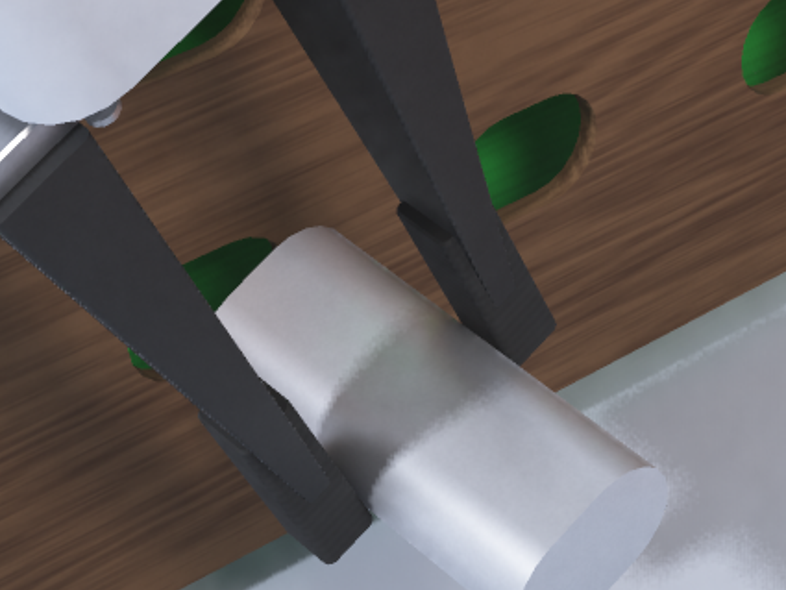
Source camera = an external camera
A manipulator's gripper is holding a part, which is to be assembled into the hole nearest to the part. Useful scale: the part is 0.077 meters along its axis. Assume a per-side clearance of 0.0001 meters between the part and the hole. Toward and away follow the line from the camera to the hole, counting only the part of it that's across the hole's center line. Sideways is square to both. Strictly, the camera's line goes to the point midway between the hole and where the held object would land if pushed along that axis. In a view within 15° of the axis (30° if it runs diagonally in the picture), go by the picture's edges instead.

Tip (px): x=275, y=306
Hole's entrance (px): x=210, y=309
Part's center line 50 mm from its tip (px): x=474, y=461
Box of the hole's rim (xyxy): [127, 237, 289, 381]
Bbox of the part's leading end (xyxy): [201, 226, 347, 386]
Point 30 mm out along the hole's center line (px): x=313, y=392
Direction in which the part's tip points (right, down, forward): [-0.67, -0.47, 0.57]
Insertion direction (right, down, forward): [-0.62, -0.43, 0.66]
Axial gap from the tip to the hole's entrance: 8 mm
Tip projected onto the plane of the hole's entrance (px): x=249, y=286
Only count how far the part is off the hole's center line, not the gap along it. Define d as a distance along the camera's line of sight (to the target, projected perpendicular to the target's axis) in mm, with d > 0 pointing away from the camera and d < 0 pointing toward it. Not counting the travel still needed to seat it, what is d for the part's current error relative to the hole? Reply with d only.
4
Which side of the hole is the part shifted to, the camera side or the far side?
The far side, 4 mm.
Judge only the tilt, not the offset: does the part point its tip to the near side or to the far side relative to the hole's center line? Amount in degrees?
Near side, 6.6 degrees
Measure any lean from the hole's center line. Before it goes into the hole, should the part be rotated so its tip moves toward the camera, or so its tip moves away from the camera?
It should be rotated so its tip moves away from the camera.
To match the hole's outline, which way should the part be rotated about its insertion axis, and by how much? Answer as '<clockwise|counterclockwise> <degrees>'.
clockwise 26.0
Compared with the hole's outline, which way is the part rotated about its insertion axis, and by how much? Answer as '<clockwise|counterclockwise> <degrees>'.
counterclockwise 26.0
